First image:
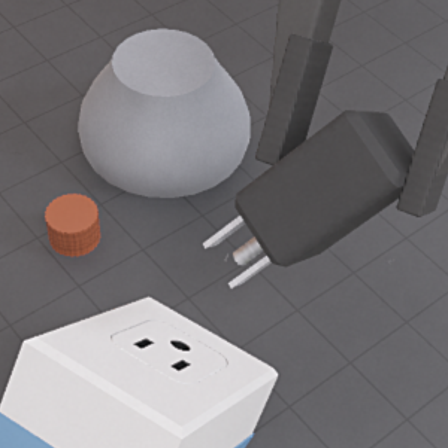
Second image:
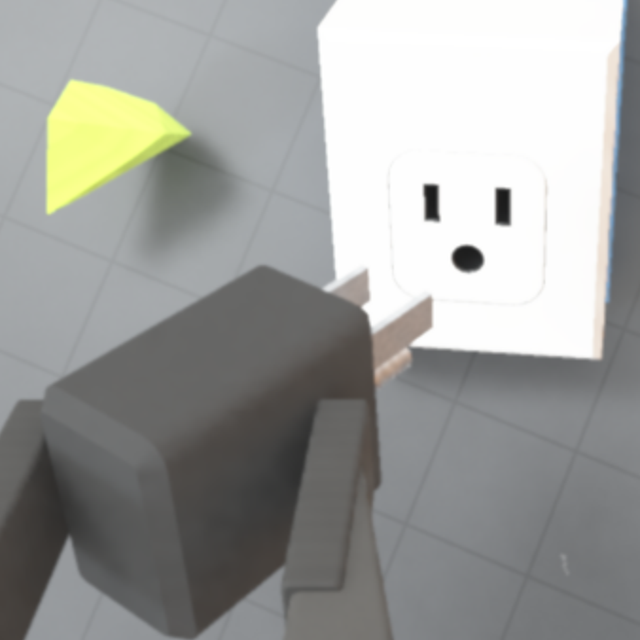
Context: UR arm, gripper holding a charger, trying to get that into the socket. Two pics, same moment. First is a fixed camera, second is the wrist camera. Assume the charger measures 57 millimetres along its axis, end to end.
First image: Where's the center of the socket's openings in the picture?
(170, 350)
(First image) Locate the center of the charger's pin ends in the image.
(229, 262)
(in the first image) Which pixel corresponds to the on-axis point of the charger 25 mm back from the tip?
(298, 211)
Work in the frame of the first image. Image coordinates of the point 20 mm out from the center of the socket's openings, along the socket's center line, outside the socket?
(195, 289)
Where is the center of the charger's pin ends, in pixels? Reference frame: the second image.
(400, 322)
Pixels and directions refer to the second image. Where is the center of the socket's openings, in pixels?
(467, 230)
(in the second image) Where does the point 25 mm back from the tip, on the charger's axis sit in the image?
(286, 400)
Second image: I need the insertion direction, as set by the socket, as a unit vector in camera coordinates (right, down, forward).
[0.12, -0.50, 0.86]
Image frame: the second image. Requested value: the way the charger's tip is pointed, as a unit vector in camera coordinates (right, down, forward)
[0.60, -0.41, 0.69]
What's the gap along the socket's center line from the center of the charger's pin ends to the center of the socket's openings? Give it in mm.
31.8 mm
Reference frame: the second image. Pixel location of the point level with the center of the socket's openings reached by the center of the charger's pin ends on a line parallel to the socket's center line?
(433, 225)
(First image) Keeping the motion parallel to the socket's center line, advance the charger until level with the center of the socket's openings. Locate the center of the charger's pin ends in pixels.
(187, 361)
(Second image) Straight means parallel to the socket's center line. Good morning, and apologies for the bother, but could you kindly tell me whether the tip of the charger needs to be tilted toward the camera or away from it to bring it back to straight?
Away
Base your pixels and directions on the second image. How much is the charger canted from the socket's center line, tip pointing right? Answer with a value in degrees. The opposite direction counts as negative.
+28
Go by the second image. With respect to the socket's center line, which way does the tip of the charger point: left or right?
Right
